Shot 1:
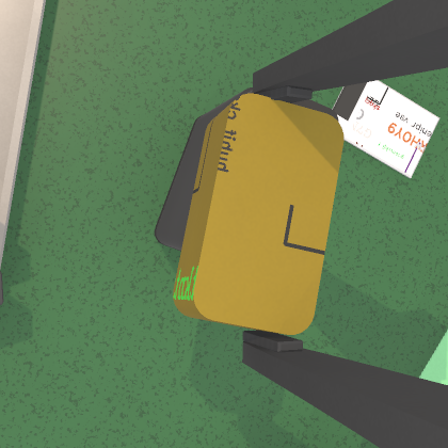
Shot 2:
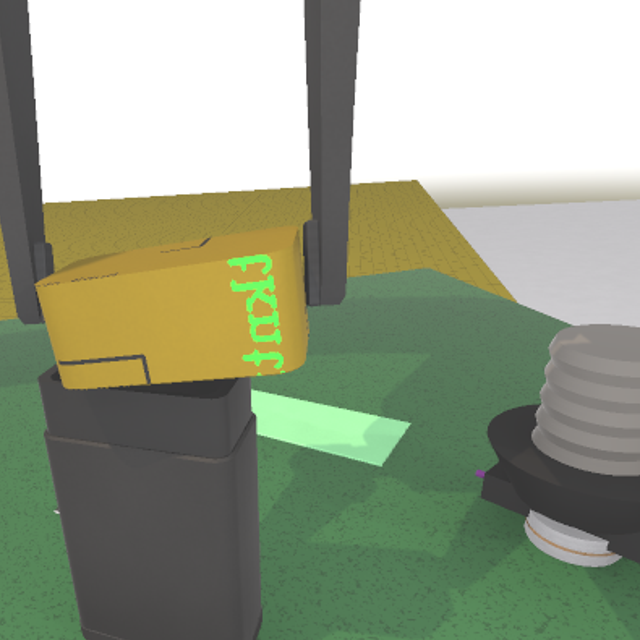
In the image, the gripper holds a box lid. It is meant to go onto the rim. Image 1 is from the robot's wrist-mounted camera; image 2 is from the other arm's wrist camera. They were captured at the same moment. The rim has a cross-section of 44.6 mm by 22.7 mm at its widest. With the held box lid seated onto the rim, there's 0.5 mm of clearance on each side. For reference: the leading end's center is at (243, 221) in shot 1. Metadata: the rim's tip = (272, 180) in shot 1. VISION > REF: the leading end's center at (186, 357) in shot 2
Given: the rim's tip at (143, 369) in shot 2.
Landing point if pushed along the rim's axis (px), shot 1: (237, 221)
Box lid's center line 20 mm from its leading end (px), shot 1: (270, 213)
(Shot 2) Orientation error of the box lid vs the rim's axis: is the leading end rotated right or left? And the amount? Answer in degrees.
Right, 6°
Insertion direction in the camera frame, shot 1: [-0.26, 0.00, 0.97]
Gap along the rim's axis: 6 mm
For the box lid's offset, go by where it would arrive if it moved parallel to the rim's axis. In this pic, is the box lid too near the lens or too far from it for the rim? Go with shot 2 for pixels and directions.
Too near
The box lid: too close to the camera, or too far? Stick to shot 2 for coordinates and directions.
Too close
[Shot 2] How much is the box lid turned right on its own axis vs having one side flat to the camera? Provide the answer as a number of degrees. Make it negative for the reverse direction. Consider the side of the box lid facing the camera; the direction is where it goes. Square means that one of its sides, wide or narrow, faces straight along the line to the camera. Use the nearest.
-17
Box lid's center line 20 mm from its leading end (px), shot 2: (168, 260)
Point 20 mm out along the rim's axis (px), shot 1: (298, 176)
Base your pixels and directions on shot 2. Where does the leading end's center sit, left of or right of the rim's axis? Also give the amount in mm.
Right, 9 mm
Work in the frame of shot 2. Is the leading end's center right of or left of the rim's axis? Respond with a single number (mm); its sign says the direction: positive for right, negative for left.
+9
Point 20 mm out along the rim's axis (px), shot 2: (133, 281)
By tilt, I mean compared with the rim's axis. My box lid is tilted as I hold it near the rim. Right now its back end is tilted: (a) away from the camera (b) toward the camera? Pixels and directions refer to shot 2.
a
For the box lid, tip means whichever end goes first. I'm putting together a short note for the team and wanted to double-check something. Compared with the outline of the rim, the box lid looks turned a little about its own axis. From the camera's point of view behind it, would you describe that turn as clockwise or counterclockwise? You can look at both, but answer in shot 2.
Counterclockwise
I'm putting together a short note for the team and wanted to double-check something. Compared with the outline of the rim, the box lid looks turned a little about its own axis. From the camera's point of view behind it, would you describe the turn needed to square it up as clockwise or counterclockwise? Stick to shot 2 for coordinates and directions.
Clockwise
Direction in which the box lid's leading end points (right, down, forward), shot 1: [-0.29, 0.11, 0.95]
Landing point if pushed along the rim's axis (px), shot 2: (188, 382)
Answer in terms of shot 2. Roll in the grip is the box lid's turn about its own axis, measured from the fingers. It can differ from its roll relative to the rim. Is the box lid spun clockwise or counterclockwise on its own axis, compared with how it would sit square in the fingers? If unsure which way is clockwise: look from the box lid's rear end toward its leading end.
Clockwise
